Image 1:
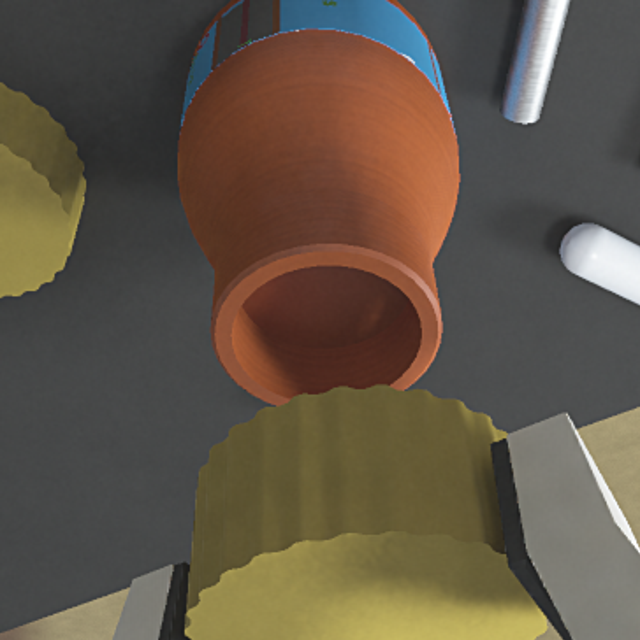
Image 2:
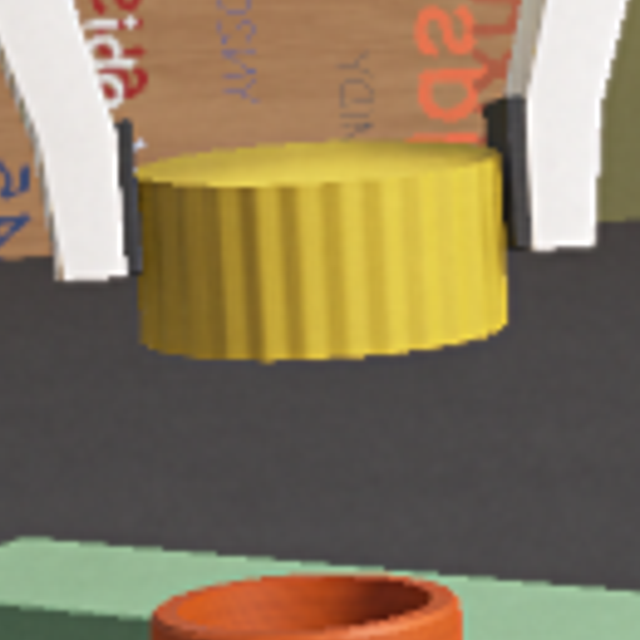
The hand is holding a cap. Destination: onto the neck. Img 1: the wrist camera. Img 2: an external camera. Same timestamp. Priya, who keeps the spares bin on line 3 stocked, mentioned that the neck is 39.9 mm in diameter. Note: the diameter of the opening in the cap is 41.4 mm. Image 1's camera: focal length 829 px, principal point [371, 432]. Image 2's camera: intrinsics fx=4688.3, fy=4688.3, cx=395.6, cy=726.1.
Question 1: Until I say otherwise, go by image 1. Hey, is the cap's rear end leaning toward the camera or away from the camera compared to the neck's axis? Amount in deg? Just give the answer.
0°

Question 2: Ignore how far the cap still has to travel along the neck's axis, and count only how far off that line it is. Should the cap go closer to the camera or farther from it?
Farther

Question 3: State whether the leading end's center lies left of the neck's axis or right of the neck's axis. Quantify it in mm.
right, 3.8 mm

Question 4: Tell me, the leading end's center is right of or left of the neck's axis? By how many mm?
right, 3.8 mm
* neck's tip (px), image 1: [327, 340]
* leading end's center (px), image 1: [361, 495]
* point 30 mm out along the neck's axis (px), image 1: [334, 480]
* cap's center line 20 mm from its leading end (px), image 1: [370, 622]
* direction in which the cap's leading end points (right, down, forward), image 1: [-0.07, -0.77, 0.64]
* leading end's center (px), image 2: [324, 330]
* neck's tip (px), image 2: [304, 603]
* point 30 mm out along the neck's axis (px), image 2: [291, 371]
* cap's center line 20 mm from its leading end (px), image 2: [315, 172]
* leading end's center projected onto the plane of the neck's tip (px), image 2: [339, 600]
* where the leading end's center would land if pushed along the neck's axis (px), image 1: [349, 329]
